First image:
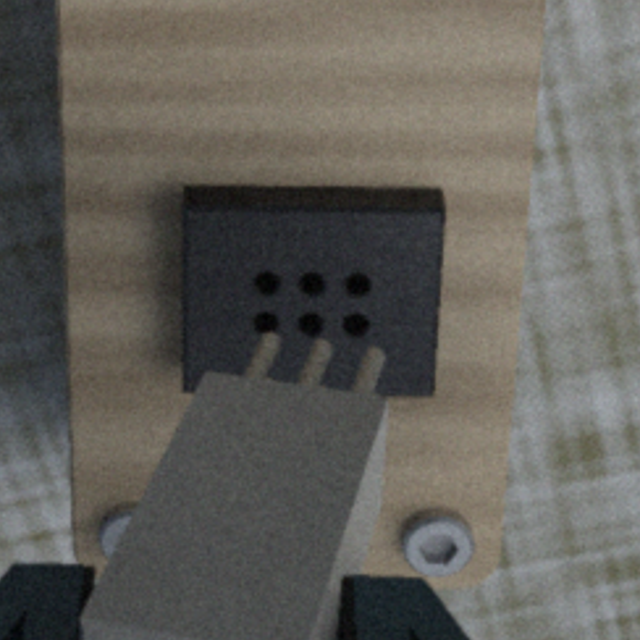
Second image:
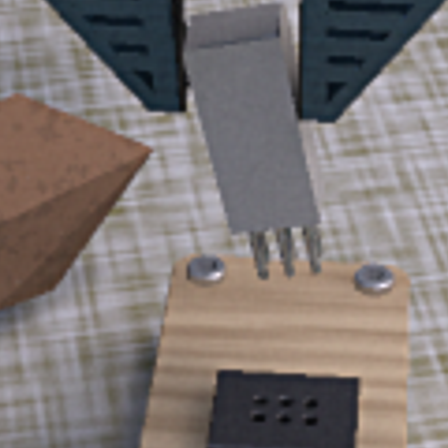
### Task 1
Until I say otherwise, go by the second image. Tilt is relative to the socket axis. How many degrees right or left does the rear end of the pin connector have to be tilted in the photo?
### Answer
13° right.
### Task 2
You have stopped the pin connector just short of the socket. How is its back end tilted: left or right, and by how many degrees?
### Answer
Left, 13°
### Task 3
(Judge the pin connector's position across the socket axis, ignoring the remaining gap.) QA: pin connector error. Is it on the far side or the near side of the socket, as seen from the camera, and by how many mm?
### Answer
Far side, 5.2 mm
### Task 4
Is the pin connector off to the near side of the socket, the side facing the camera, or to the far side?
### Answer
far
